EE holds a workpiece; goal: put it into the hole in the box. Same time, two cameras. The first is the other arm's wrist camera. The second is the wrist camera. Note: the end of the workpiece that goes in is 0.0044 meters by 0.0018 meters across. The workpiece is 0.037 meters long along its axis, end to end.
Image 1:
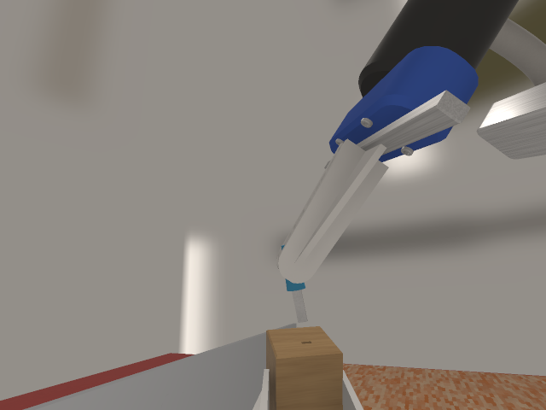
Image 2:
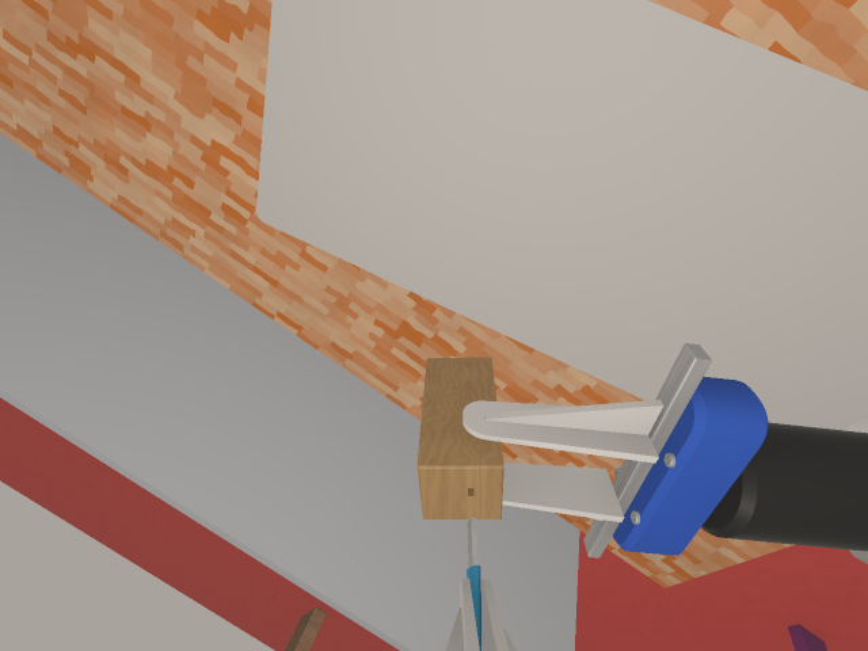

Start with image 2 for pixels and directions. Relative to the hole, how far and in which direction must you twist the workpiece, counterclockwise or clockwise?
Twist it 16° counterclockwise.
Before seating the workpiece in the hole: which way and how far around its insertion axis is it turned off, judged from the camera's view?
clockwise 16°
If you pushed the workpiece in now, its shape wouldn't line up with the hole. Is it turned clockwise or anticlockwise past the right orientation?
It's turned clockwise past it.
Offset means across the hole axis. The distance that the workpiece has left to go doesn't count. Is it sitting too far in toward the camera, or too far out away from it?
Too far out away from it
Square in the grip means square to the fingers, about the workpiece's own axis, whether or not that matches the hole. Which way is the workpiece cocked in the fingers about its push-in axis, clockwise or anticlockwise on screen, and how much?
clockwise, 12°
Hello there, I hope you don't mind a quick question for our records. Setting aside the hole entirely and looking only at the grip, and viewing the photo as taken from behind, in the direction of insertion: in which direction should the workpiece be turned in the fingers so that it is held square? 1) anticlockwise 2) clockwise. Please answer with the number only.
1
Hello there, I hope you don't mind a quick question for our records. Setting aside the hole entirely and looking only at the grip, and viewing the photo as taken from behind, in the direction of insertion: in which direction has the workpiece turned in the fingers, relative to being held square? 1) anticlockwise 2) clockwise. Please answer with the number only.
2
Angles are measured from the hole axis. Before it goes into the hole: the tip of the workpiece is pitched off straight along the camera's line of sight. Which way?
Toward the lens
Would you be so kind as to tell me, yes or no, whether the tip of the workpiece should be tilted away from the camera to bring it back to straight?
Yes
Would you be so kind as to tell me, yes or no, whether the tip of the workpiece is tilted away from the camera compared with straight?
No
